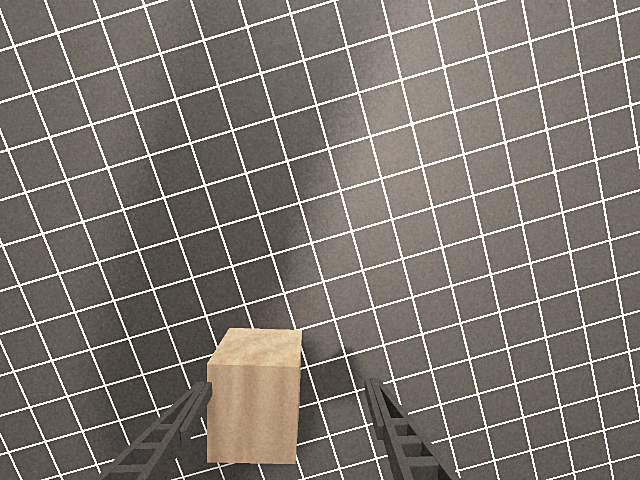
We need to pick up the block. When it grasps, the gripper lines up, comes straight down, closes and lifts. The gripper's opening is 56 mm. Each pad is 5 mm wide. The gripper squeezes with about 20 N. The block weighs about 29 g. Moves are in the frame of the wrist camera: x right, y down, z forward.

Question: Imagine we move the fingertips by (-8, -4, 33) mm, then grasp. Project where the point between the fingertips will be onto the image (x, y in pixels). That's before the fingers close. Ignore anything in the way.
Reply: (278, 346)

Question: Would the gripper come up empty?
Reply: No.
